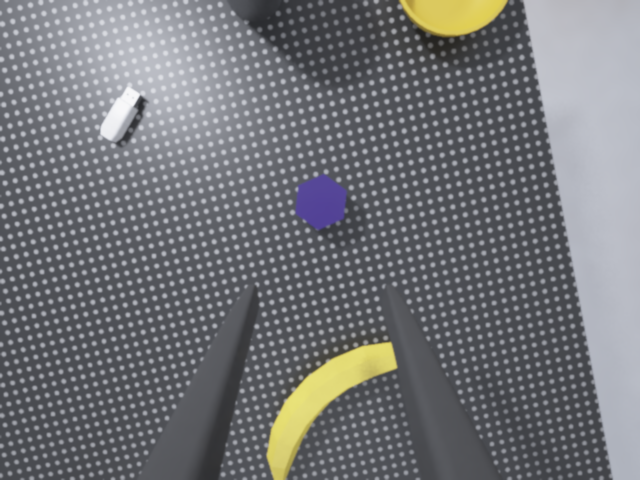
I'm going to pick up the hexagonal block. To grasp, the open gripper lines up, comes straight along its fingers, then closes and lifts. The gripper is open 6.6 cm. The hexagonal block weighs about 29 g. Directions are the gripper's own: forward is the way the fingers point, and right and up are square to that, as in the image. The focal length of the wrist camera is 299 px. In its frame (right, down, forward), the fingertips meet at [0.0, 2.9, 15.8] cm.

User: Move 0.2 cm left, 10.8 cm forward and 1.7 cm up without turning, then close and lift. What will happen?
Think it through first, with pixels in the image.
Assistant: Open fingertips: [276, 183] and [359, 183]
Their height above the table: 2.5 cm
Way in: clear.
The fingers overlap it by 0.4 cm from their tips.
Width at the pads: 3.8 cm
Once gripped, the pads press on it head-on.
Weight: about 29 g
Center of mass: [320, 203]
The pads can hold that.
Answer: It's held firmly, and lifts cleanly.
